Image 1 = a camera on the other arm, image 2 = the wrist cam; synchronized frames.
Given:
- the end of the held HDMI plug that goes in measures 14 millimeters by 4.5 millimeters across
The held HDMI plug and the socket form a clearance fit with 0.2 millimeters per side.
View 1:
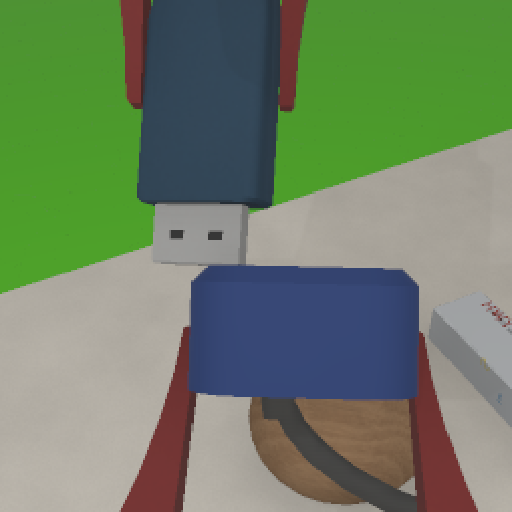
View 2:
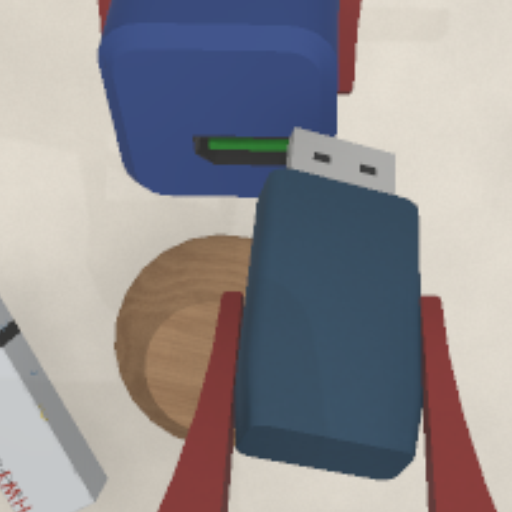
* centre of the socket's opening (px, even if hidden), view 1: [281, 269]
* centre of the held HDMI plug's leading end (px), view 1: [200, 265]
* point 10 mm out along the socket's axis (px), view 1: [282, 202]
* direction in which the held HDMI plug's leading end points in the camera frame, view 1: [-0.06, 1.00, -0.05]
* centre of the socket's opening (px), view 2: [250, 151]
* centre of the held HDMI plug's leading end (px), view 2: [340, 150]
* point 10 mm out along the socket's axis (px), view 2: [245, 208]
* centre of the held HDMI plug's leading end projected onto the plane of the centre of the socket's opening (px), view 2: [340, 148]
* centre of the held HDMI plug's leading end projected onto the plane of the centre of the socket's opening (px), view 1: [200, 267]
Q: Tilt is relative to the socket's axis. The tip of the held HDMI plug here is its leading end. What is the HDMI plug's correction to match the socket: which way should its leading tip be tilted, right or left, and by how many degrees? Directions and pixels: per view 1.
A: Right, 2 degrees
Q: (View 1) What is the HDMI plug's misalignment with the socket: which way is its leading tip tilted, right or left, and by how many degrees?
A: Left, 2 degrees
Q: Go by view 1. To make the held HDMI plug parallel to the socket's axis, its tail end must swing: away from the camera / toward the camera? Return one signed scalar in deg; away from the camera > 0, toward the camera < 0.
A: -1
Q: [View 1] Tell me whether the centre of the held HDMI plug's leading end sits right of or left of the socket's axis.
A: left
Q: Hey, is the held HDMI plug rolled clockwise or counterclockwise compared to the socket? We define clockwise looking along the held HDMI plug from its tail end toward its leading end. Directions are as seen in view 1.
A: clockwise
